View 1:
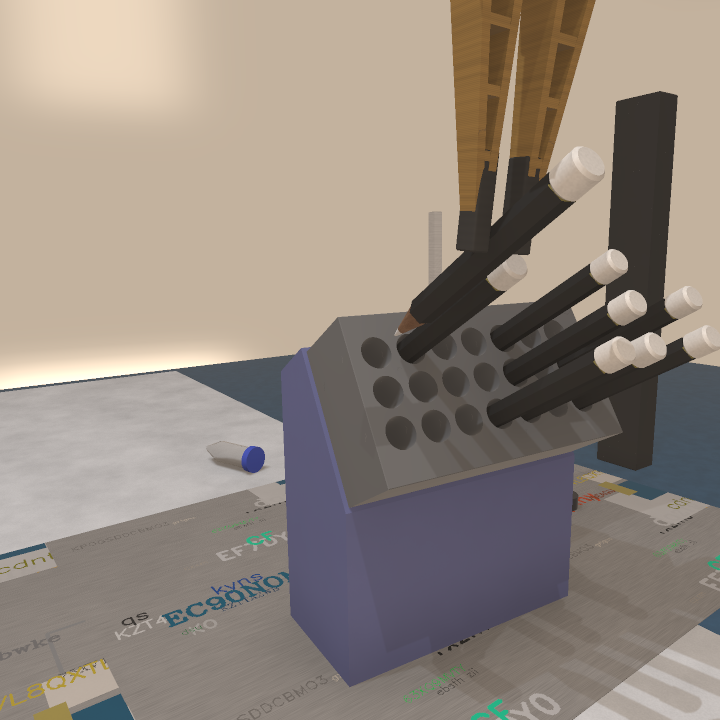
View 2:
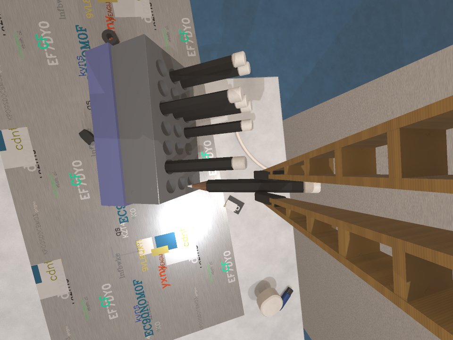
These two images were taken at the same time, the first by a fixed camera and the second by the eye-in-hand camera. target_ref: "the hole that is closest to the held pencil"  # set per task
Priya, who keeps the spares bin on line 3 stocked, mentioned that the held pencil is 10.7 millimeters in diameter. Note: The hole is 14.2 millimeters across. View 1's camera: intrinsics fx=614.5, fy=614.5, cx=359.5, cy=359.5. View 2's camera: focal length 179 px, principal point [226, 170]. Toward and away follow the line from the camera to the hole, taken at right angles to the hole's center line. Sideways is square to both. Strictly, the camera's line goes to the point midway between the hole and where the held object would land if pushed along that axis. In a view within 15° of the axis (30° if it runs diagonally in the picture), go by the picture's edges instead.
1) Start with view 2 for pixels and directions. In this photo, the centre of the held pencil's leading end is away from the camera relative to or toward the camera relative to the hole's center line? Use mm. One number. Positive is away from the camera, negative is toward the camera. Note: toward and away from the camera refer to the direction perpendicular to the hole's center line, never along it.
0
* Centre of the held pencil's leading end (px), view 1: [395, 335]
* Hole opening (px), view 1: [376, 352]
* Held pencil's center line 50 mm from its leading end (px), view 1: [467, 270]
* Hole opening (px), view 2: [171, 185]
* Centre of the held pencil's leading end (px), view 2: [187, 186]
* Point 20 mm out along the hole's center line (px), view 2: [190, 185]
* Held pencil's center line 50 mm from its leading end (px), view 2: [242, 185]
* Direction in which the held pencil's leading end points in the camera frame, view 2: [-0.94, 0.04, 0.34]
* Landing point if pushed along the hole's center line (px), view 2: [171, 186]
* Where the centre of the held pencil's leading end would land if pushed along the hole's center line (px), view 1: [375, 352]
